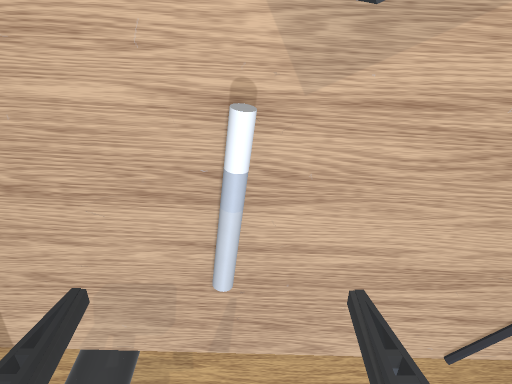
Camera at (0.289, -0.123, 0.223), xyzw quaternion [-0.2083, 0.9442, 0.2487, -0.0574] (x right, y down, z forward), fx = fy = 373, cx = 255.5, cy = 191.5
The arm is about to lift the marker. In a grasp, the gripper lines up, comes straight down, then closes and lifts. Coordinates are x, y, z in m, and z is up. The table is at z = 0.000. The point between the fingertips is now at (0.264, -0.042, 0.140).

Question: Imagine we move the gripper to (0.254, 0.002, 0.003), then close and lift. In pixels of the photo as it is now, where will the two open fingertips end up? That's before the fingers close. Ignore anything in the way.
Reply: (166, 195) and (282, 196)

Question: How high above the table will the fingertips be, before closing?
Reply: 0.003 m

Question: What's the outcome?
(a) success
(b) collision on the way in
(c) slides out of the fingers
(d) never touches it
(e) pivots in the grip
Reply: a

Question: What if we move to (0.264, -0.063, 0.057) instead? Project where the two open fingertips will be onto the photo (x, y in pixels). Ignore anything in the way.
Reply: (165, 138) and (332, 139)
